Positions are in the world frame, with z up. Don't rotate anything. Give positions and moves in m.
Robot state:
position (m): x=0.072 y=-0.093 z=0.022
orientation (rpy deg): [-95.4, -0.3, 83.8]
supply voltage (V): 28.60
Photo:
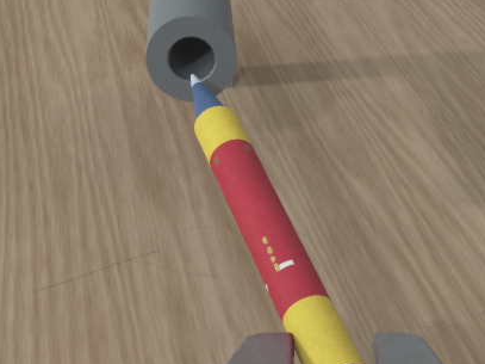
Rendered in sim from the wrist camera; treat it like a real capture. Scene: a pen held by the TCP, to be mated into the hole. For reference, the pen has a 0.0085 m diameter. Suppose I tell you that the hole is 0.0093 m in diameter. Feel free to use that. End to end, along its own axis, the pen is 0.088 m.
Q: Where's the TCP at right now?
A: x=0.072 y=-0.093 z=0.022
